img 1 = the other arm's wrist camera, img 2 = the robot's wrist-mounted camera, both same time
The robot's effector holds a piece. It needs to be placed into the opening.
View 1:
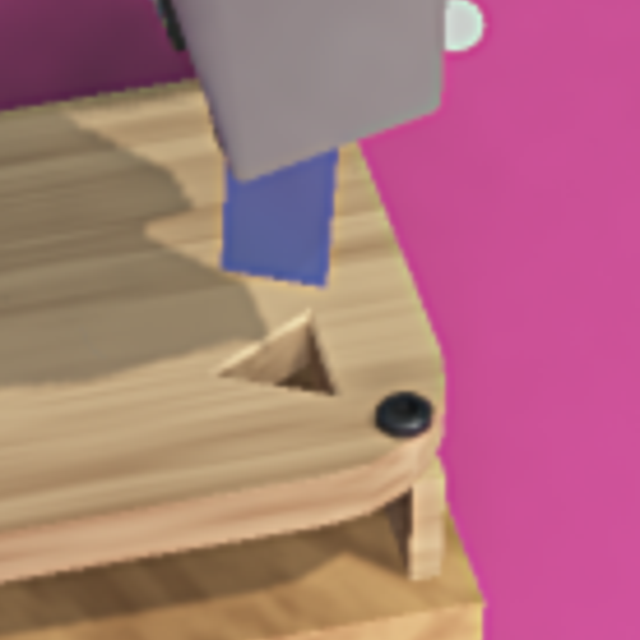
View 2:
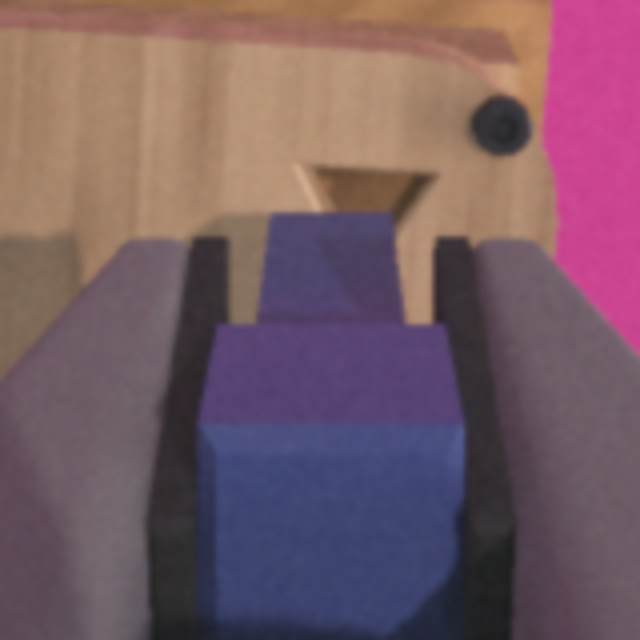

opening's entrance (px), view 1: (285, 359)
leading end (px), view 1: (281, 263)

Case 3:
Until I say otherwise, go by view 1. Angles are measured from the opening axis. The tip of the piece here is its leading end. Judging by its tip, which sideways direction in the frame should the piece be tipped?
Right

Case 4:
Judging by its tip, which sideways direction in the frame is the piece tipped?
Left

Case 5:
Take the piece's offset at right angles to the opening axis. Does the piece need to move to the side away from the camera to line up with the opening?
No
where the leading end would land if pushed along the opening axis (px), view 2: (331, 204)
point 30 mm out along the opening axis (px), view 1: (281, 63)
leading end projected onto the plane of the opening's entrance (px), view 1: (282, 340)

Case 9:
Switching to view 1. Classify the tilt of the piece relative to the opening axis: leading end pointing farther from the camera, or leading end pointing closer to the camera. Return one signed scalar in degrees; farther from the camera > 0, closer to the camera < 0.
-0.8
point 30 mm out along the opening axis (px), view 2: (371, 391)
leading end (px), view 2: (331, 245)
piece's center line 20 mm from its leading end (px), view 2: (331, 351)
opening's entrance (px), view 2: (363, 209)
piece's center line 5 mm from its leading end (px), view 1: (284, 215)
